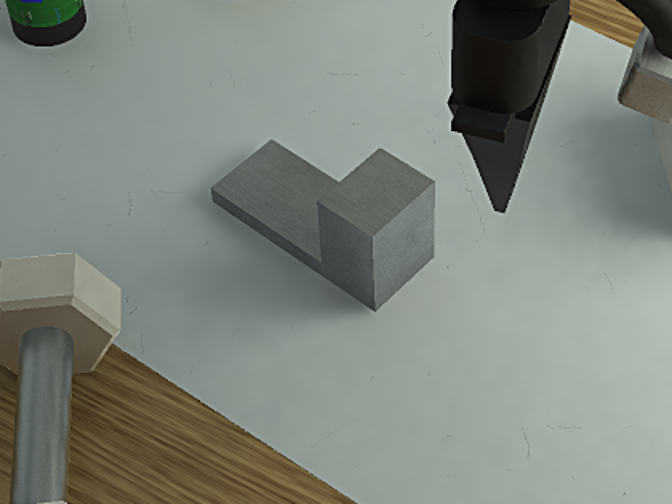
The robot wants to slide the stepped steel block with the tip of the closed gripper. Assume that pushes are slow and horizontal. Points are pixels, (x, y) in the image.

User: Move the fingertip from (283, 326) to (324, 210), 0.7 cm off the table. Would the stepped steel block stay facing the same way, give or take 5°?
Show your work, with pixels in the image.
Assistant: In the image, it goes mostly up.
The center of mass is at (352, 222). Projected to the push's height, it's at (353, 241).
The push's line passes left of the center of mass.
Pushing up, left of the center of mass, turns it clockwise.
Answer: No.
